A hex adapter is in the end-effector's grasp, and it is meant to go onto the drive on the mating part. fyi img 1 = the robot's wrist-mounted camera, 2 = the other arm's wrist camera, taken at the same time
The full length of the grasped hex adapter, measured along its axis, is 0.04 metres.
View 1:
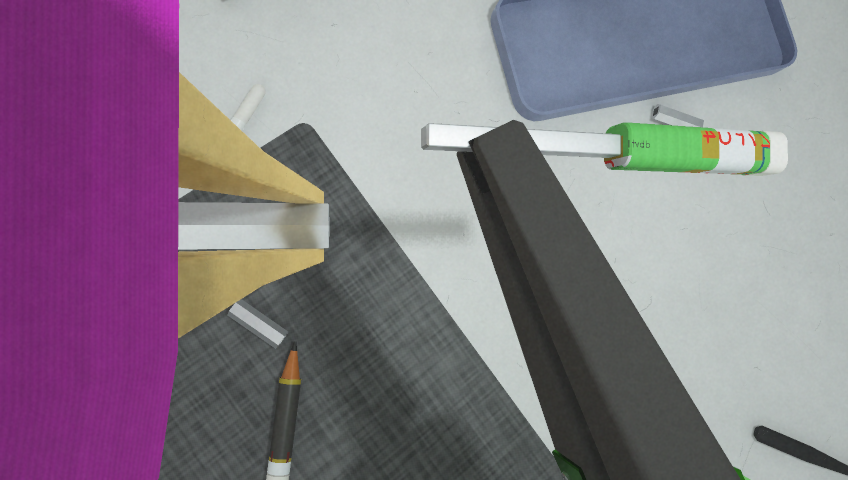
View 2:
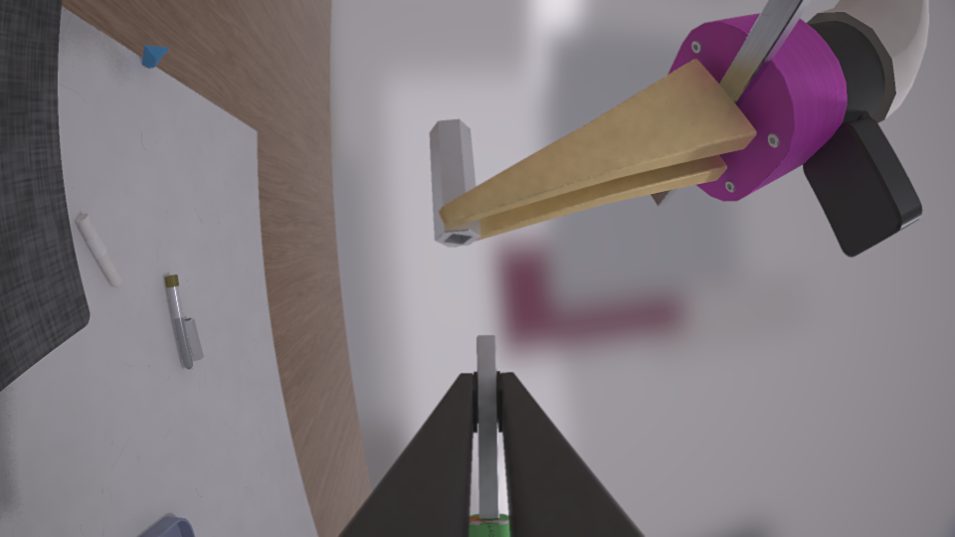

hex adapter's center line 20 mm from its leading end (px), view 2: [453, 180]
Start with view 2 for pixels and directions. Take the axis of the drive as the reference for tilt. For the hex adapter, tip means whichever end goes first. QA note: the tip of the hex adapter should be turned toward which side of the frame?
Left
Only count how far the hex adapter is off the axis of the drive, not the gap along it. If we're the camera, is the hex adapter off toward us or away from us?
toward us
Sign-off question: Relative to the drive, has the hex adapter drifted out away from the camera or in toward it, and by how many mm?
In toward the camera, 24 mm
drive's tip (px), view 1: [423, 136]
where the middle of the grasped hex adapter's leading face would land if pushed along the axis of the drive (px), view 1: [416, 226]
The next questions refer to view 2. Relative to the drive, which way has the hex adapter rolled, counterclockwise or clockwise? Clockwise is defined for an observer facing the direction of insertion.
counterclockwise
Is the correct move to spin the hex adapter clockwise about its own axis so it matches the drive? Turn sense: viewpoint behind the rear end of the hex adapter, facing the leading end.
yes
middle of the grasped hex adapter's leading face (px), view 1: [328, 226]
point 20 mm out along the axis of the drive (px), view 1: [350, 132]
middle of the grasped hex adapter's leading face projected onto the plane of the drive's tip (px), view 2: [457, 322]
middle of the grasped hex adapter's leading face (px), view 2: [457, 239]
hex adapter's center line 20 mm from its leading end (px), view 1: [252, 226]
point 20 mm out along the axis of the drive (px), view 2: [485, 278]
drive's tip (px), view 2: [486, 336]
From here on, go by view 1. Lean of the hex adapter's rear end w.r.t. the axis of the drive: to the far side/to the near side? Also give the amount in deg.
4° to the far side
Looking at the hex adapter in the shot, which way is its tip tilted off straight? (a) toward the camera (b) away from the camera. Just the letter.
a
